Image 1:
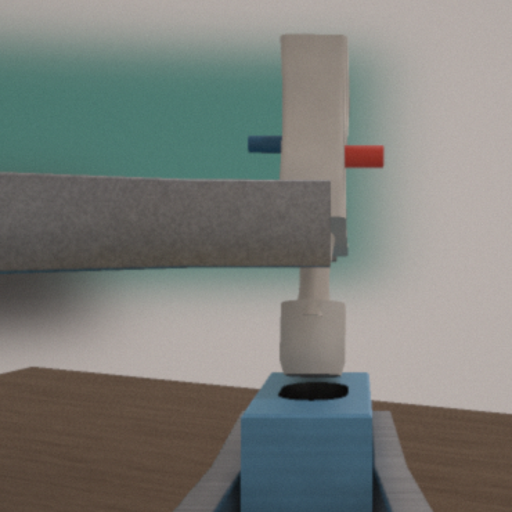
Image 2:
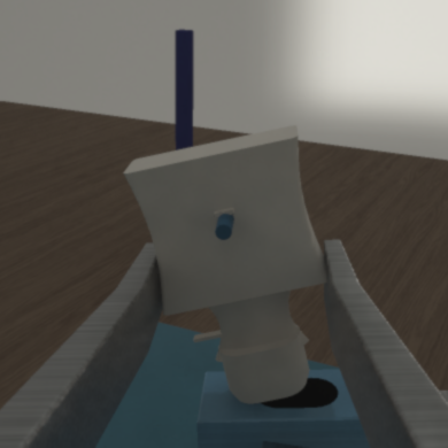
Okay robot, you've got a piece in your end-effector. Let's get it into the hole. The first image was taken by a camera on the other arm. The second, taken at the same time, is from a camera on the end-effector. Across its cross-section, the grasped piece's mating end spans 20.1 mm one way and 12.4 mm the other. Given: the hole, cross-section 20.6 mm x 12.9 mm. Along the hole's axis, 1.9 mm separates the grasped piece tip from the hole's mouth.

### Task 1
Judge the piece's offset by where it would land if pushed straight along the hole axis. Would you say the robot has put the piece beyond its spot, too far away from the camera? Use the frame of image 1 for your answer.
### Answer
Yes
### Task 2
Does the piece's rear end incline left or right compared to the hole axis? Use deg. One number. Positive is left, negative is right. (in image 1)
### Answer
-1.1
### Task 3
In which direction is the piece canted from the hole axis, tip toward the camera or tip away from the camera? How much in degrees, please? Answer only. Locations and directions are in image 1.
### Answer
Toward, 11.5 degrees
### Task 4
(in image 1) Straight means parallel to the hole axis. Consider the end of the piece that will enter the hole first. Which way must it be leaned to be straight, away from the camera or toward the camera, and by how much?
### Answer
Away from the camera, 11.5°
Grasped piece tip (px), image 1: [312, 375]
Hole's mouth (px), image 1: [314, 390]
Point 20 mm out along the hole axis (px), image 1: [314, 284]
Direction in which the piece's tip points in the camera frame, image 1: [-0.01, 0.98, -0.19]
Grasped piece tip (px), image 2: [271, 387]
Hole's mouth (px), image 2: [296, 392]
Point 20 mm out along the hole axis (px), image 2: [295, 318]
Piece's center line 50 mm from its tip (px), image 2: [224, 197]
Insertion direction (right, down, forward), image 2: [0.01, 0.97, 0.24]
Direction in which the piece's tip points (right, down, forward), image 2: [0.21, 0.95, 0.23]
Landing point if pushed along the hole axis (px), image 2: [271, 394]
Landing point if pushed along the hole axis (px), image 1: [312, 385]
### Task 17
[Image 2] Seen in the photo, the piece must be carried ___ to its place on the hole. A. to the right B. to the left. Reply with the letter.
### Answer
A
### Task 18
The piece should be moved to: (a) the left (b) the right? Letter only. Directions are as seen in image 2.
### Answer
b
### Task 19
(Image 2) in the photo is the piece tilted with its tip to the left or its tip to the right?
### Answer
right
